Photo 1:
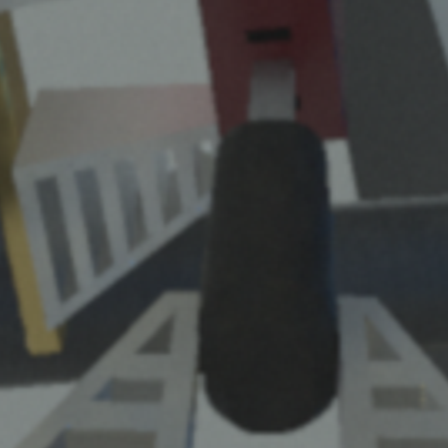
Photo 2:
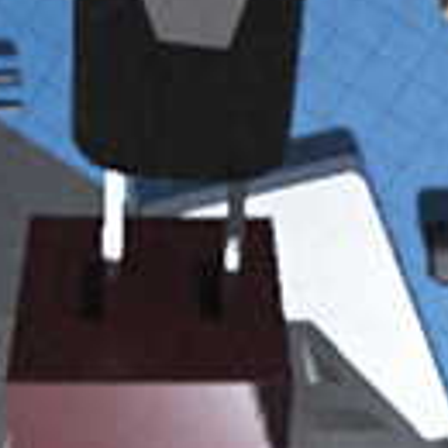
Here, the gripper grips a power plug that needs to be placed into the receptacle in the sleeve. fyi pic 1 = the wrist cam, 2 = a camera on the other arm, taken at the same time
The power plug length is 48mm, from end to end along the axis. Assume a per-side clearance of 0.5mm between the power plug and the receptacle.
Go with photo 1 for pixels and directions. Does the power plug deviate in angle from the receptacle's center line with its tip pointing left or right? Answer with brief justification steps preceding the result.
Tip at [276, 96]
30 mm back along its center line: [271, 249]
If it were straight, that would be at [265, 244]
The difference has a component of 6.6 px right
At about 7.76 px/mm, that's 6.6 / 7.76 = 0.9 mm
Its rear end leans asin(0.9 / 30) = 2° that way, so its tip points left
Final answer: Left

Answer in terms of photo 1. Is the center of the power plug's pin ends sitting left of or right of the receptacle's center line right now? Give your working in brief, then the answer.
Tip at [276, 96], receptacle at [273, 70]
Gap along the axis ≈ 3.6 mm
Pushed straight in, it lands at [277, 82]
Its miss has a component of 5.1 px right
Scale that way ≈ 6.24 px/mm
Offset = 5.1 / 6.24 = 0.8 mm
Final answer: Right

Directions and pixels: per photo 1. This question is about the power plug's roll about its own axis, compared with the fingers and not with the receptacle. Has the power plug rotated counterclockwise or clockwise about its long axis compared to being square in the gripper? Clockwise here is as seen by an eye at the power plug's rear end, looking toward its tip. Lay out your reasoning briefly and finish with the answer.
Across its tip, its midline runs from [256, 97] to [296, 95]
Square in the fingers, that would run from [256, 96] to [296, 97]
So it's rolled about 5° counterclockwise
Final answer: Counterclockwise

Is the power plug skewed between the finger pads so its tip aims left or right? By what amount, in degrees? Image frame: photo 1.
0°

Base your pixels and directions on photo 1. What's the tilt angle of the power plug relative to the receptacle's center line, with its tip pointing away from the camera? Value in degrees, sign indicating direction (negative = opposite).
-1

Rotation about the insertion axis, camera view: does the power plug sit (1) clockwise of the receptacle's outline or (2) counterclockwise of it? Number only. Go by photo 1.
1

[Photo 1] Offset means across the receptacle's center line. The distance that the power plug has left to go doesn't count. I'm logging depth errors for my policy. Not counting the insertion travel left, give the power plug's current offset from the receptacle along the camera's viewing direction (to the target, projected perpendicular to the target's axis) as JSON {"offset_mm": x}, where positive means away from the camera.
{"offset_mm": 2.2}

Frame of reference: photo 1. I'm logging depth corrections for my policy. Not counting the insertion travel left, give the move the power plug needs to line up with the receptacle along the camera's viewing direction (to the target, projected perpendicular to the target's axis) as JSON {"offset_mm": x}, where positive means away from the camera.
{"offset_mm": -2.2}

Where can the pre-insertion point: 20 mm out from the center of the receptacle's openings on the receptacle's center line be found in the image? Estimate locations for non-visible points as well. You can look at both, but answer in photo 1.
[266, 156]

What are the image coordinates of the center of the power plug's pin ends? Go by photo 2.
[172, 262]

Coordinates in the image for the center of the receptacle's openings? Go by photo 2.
[150, 289]

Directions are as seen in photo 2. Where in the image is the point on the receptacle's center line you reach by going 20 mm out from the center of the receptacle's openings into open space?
[152, 147]

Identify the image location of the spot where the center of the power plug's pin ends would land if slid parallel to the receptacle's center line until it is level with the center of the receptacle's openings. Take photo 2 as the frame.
[172, 286]
